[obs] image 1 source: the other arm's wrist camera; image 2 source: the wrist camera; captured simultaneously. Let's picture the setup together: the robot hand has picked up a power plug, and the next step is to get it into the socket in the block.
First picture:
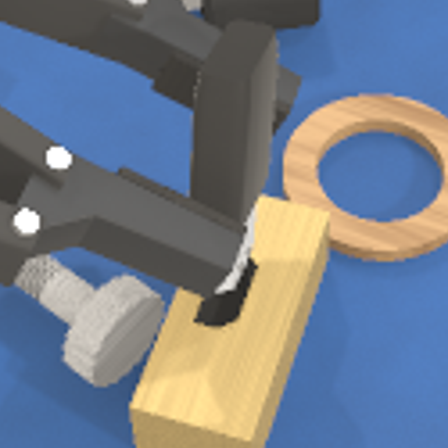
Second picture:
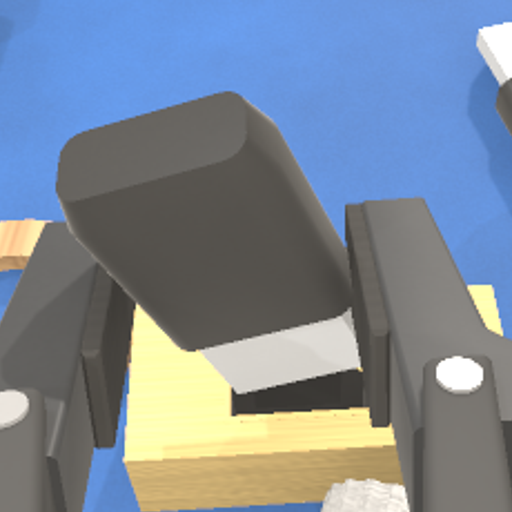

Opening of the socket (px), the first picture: (228, 288)
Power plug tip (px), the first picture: (224, 264)
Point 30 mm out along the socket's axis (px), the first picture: (225, 207)
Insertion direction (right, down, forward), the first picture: [0.01, 0.63, 0.78]
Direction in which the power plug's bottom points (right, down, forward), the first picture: [-0.06, 0.83, 0.55]
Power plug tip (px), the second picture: (302, 353)
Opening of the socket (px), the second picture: (298, 384)
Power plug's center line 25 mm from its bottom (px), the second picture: (241, 270)
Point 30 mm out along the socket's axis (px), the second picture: (294, 278)
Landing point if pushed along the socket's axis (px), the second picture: (303, 385)
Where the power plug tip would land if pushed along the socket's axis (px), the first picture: (225, 290)
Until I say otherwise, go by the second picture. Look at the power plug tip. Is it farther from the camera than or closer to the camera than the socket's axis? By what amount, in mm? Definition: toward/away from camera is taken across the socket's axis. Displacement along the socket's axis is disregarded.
0.3 mm closer
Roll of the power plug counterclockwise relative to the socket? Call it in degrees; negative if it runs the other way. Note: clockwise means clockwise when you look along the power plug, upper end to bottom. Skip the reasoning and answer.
1
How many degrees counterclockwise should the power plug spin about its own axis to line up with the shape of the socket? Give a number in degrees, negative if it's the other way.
-1
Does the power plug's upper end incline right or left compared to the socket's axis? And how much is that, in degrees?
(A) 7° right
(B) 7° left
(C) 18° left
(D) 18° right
C
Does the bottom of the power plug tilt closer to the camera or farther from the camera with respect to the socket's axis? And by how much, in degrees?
2° farther
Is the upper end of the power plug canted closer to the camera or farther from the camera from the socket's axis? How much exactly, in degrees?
2° closer
